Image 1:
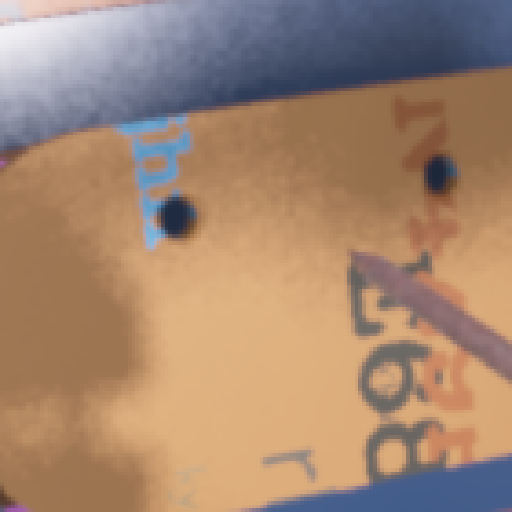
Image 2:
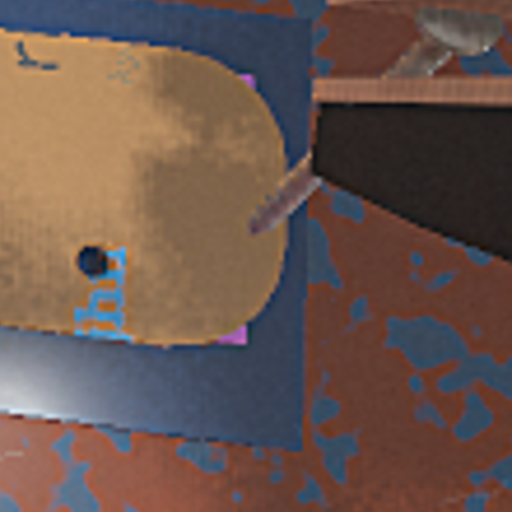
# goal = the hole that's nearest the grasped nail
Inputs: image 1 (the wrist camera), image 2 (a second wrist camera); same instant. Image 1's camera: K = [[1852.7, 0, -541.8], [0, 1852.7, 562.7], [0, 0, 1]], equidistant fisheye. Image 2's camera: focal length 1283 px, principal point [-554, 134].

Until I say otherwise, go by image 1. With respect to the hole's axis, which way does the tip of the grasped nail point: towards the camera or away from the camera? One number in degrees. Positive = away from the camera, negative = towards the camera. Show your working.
Tip at [348, 252]
20 mm back along its center line: [482, 343]
If it were straight, that would be at [454, 276]
The difference has a component of 47.1 px away from the camera
At about 9.98 px/mm, that's 47.1 / 9.98 = 4.7 mm
Its back end leans asin(4.7 / 20) = 14° that way, so its tip points towards the camera
Answer: -14
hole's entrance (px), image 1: [179, 218]
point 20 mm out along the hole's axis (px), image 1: [250, 233]
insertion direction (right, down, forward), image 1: [0.01, -0.25, 0.97]
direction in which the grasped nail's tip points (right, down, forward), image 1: [-0.19, -0.50, 0.84]
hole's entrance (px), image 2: [95, 261]
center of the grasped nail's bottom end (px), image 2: [248, 234]
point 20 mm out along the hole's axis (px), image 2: [162, 250]
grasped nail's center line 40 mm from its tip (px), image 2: [424, 57]
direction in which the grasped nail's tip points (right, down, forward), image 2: [0.13, 0.48, 0.87]
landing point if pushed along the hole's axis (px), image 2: [90, 260]
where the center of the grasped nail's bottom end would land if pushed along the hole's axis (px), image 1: [185, 218]

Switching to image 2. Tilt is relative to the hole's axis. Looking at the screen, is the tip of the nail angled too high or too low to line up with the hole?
Too low

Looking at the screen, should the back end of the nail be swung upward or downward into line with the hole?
downward
